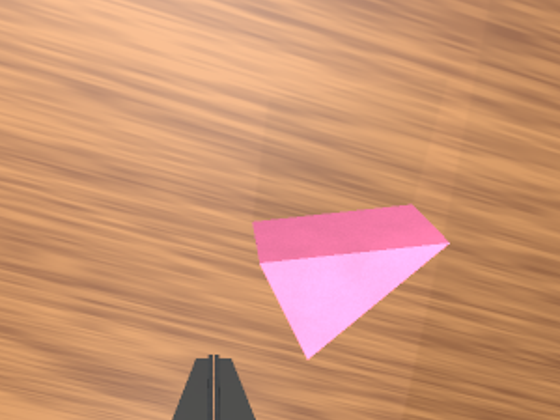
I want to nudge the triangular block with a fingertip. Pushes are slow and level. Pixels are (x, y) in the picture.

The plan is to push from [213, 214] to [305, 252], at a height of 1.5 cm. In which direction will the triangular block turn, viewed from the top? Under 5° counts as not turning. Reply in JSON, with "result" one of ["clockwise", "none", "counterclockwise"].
{"result": "none"}
